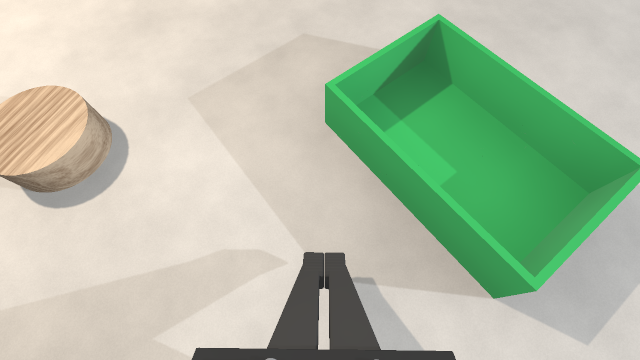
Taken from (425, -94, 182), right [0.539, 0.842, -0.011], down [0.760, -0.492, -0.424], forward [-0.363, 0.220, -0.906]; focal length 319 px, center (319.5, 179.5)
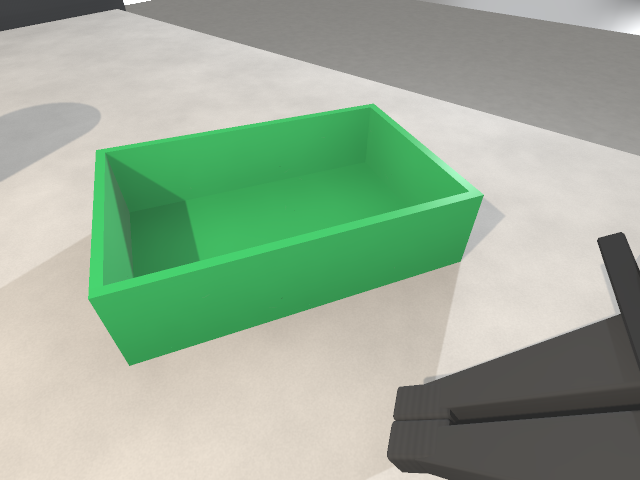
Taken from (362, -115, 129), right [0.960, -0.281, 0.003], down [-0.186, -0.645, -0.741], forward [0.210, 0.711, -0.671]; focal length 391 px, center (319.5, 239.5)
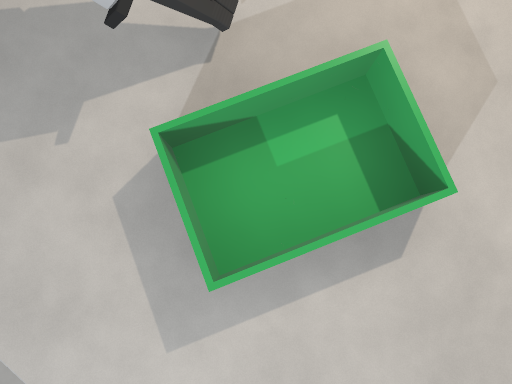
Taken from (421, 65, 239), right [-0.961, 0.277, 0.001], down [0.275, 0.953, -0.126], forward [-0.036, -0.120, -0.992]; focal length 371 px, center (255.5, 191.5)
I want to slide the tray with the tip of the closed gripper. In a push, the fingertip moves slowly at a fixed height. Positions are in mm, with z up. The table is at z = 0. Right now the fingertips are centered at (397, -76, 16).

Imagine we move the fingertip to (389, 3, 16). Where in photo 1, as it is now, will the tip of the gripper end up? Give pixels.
(430, 171)

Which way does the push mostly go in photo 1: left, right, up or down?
right

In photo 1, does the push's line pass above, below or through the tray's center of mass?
Through it

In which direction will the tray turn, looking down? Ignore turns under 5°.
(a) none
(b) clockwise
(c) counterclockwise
a

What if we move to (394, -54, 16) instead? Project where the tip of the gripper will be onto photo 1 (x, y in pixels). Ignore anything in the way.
(356, 231)
